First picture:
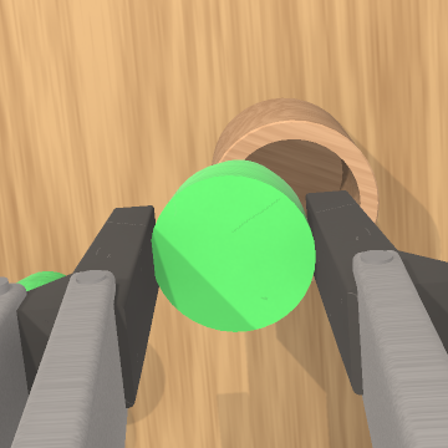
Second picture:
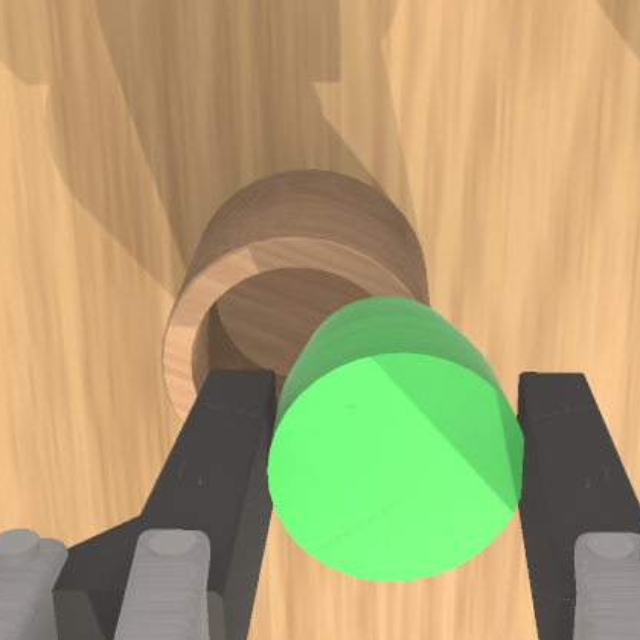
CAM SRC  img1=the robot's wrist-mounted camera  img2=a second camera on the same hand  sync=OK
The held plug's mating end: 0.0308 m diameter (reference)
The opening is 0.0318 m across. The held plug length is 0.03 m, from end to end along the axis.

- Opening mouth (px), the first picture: (292, 204)
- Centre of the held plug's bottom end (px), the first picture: (239, 209)
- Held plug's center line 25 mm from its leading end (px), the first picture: (233, 246)
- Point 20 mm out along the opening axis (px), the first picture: (299, 231)
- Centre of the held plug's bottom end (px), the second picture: (384, 373)
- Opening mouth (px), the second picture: (298, 367)
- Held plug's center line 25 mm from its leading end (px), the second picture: (395, 453)
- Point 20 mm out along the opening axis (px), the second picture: (290, 429)
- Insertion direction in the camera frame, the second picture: [-0.04, -0.39, 0.92]
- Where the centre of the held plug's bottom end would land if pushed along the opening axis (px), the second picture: (384, 368)
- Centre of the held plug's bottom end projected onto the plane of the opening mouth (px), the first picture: (239, 207)

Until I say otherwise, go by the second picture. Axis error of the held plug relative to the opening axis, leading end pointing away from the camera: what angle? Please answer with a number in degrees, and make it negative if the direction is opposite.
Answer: 0

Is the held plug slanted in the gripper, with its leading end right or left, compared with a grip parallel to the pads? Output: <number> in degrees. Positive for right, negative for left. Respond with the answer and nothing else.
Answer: -4

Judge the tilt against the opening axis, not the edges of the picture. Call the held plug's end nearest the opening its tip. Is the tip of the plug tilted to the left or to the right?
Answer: The tip is tilted to the left.

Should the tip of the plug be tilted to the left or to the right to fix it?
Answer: The tip should be tilted to the right.

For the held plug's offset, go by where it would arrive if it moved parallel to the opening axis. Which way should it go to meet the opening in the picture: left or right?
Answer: Left

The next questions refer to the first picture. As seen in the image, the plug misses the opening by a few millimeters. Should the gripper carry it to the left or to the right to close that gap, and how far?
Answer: To the right, 13 mm

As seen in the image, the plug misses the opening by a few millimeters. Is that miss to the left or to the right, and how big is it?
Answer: To the left, 13 mm
